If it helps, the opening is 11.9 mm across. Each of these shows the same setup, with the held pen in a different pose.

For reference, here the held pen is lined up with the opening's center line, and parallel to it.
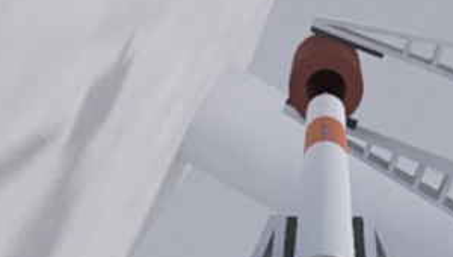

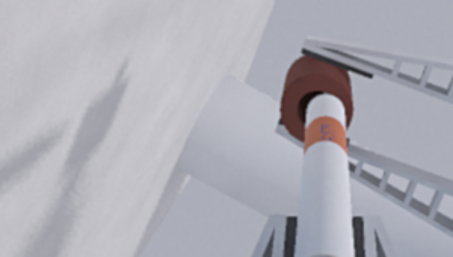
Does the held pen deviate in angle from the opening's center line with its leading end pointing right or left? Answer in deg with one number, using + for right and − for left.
0
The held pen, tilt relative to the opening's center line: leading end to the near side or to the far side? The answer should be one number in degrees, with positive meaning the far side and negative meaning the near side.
0
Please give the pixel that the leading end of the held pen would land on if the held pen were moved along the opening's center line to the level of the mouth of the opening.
(325, 86)
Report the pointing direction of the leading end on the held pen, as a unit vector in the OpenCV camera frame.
[0.01, -0.40, 0.92]

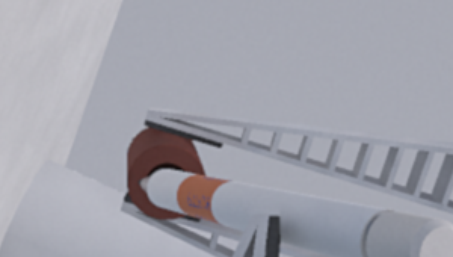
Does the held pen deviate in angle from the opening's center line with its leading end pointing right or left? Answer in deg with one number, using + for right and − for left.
-20
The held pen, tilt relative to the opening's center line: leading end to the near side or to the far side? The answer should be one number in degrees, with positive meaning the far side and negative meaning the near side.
8
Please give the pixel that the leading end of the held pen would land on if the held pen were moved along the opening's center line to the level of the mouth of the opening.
(139, 179)
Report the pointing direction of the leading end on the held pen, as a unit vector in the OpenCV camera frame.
[-0.54, -0.11, 0.84]
